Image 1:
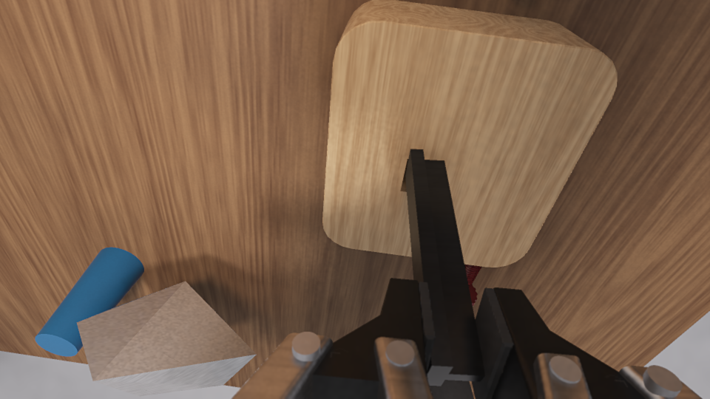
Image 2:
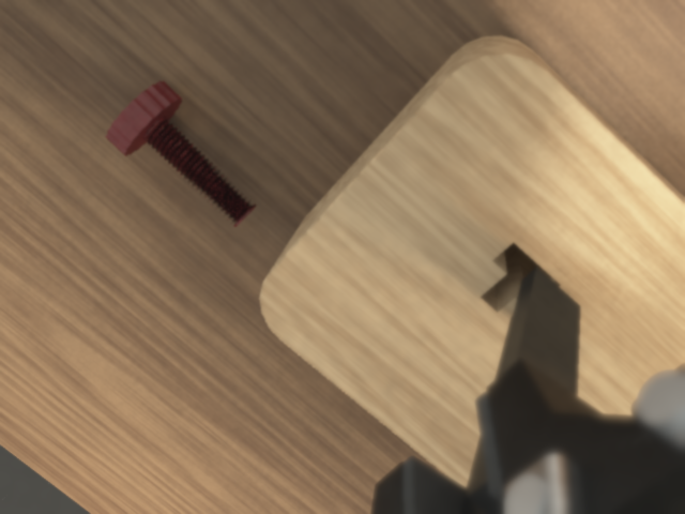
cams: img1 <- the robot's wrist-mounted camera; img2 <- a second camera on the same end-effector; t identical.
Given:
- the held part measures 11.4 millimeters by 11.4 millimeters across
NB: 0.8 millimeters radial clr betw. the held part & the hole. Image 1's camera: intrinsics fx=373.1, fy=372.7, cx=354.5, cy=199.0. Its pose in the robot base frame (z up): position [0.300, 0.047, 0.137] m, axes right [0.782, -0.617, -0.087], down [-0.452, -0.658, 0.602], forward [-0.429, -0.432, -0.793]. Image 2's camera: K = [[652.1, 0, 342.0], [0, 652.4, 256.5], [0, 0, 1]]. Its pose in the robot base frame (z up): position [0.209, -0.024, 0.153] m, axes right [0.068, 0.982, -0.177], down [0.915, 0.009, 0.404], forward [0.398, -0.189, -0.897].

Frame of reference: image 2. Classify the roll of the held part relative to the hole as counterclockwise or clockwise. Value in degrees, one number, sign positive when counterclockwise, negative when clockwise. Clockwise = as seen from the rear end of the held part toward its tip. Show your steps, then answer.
Across its tip, its midline runs from (515, 285) to (559, 324)
Matched to the hole, that would run from (517, 284) to (558, 325)
So it's rolled about 3° counterclockwise
So: 3
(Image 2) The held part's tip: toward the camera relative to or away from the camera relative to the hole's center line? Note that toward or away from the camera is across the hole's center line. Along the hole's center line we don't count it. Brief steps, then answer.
Image 2: tip at (537, 304), hole at (512, 284)
Image 1: tip at (425, 163), hole at (423, 178)
Let g be the gap along the axis, d the offset away from image 2's camera, and s the offset to the right in image 2
s ≈ 4.1 mm
In image 2 it looks 4.5 mm out along the axis: 0.44 g + 0.9 d - 0.03 s = 4.5
In image 1 it looks -4.5 mm out along the axis: 0.56 g - 0.5 d - 0.66 s = -4.5
Solving: g = 1.0 mm, d = 4.7 mm
So: away
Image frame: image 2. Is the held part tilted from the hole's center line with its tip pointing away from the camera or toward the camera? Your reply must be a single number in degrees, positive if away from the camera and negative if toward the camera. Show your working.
Tip at (537, 304)
50 mm back along its center line: (509, 457)
If it were straight, that would be at (572, 485)
The difference has a component of 28.4 px toward the camera
At about 6.09 px/mm, that's 28.4 / 6.09 = 4.7 mm
Its rear end leans asin(4.7 / 50) = 5° that way, so its tip points away from the camera
So: 5
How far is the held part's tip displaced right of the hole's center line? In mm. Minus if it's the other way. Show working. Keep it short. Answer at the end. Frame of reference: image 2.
Tip at (537, 304), hole at (512, 284)
Gap along the axis ≈ 1.0 mm
Pushed straight in, it lands at (537, 302)
Its miss has a component of 21.4 px right
Scale that way ≈ 5.18 px/mm
Offset = 21.4 / 5.18 = 4.1 mm
So: 4.1
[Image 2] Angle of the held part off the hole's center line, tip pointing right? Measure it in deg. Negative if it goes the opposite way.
8
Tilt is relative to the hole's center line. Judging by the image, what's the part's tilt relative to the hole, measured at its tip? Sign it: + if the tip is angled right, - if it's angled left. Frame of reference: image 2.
8°
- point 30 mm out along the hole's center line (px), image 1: (429, 240)
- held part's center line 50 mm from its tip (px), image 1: (445, 308)
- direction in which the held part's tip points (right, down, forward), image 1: [0.04, -0.73, 0.68]
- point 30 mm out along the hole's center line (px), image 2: (523, 368)
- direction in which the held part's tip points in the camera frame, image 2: [0.34, -0.34, 0.88]
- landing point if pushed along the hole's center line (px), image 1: (425, 162)
